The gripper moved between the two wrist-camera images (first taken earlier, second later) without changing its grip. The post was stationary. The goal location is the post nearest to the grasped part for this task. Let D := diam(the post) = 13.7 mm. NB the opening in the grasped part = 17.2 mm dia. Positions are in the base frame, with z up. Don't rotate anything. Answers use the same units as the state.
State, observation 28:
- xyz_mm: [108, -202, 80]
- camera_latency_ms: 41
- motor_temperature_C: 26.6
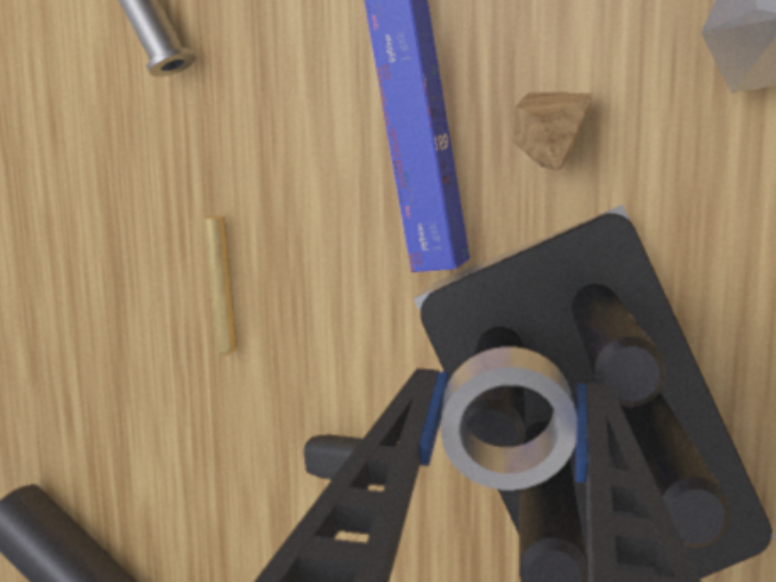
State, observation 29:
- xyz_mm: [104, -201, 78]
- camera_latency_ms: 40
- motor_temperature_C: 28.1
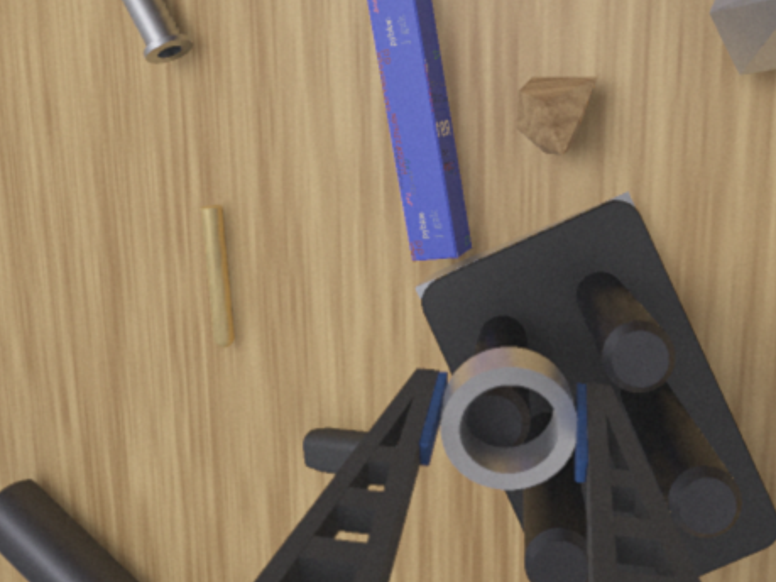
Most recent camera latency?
40 ms
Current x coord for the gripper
104 mm
